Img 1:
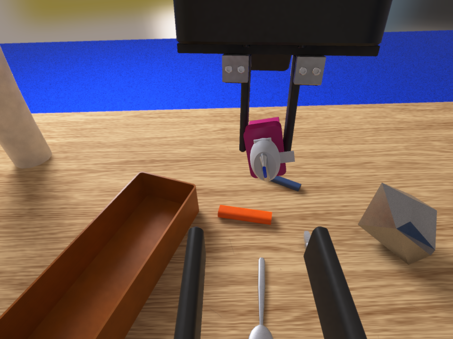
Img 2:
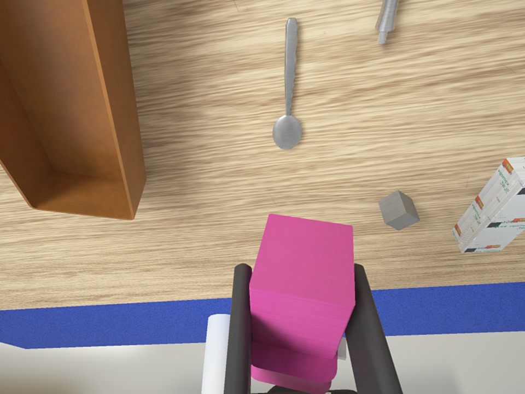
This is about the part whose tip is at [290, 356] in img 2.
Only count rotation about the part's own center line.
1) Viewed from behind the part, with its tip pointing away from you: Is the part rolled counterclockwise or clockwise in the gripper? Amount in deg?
clockwise, 12 deg

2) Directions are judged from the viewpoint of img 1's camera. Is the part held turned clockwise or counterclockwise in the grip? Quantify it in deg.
counterclockwise, 12 deg

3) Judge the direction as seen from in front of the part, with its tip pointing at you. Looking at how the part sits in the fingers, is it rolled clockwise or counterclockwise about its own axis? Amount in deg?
counterclockwise, 12 deg
